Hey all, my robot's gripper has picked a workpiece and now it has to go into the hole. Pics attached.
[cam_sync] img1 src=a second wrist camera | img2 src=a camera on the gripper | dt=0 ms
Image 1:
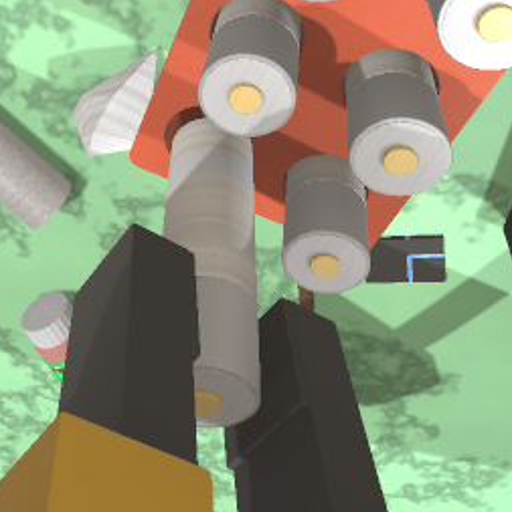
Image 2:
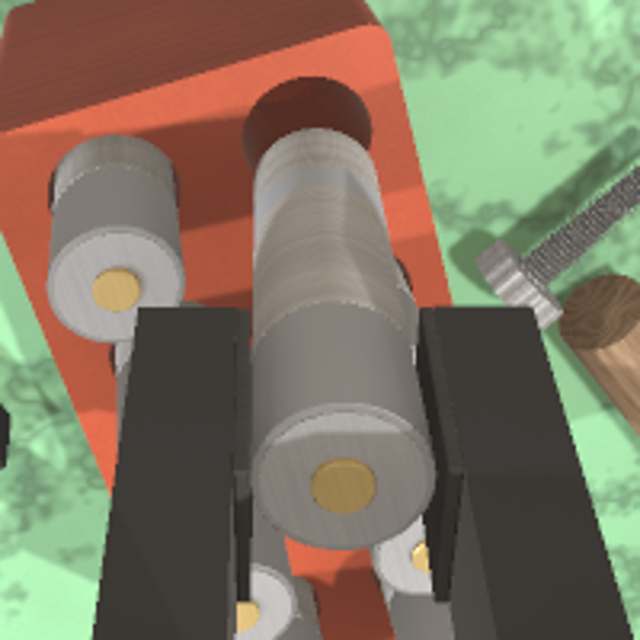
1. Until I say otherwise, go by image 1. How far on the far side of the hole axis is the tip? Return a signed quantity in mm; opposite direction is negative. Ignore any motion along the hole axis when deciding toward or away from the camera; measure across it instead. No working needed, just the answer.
-4
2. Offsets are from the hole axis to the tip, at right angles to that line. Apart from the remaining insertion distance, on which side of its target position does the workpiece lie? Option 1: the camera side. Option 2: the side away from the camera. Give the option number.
1
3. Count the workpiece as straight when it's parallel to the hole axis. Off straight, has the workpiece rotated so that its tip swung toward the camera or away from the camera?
Toward the camera
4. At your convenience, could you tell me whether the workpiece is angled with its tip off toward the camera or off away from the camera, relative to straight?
Toward
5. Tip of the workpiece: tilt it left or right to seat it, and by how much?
Right by 7°
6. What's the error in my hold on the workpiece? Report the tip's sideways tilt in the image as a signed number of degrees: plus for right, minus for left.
-7°
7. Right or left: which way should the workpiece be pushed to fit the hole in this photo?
It should be pushed to the left.
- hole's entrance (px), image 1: (205, 141)
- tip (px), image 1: (211, 147)
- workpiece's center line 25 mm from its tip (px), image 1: (209, 217)
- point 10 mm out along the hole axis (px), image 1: (200, 163)
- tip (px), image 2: (315, 182)
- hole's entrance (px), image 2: (307, 137)
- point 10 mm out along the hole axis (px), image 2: (317, 163)
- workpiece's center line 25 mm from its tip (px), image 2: (323, 262)
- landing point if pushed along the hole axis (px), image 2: (307, 161)
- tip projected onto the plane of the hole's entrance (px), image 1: (215, 130)
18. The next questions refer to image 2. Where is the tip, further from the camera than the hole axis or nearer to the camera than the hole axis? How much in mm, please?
5 mm further
